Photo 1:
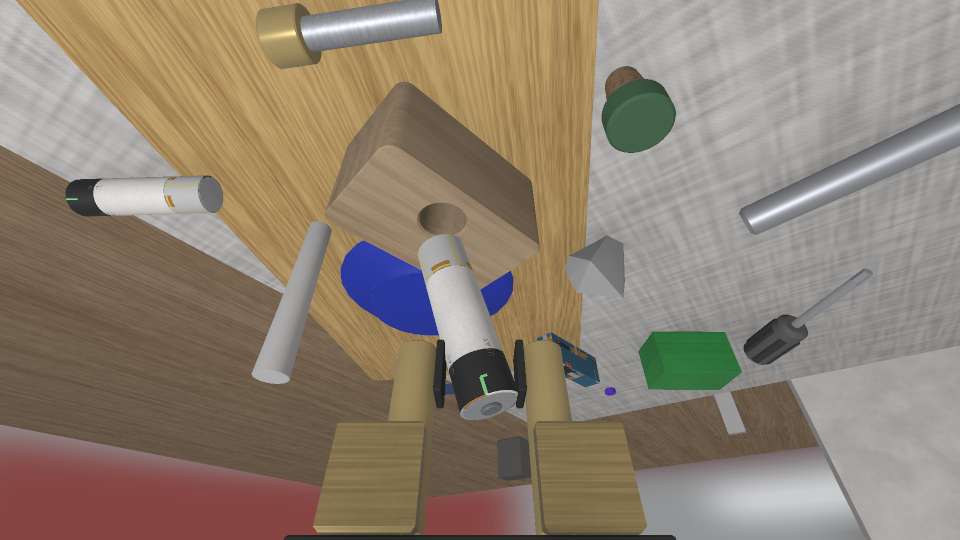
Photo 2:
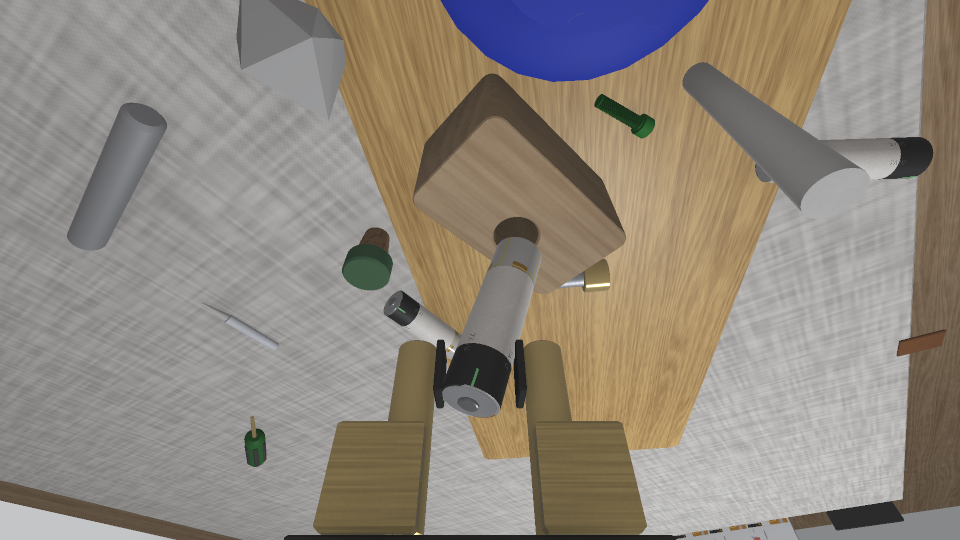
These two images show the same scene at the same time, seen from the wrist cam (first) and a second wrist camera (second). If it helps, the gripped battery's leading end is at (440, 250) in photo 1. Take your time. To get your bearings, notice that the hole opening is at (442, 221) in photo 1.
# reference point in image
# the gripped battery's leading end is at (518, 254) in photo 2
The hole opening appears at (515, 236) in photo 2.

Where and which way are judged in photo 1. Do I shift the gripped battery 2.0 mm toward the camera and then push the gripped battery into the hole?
No. Tilt the gripped battery's back end 16° left and 4° away from the camera, pivoting on its tip. Then make that move, and push it straight in.
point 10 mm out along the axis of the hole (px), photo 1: (441, 239)
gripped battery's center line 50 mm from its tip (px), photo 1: (476, 362)
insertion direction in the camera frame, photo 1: [0.00, -0.79, 0.62]
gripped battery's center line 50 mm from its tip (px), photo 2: (483, 359)
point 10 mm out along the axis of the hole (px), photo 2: (517, 251)
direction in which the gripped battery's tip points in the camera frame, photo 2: [0.28, -0.68, 0.68]
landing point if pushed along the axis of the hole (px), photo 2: (516, 232)
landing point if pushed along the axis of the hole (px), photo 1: (442, 225)
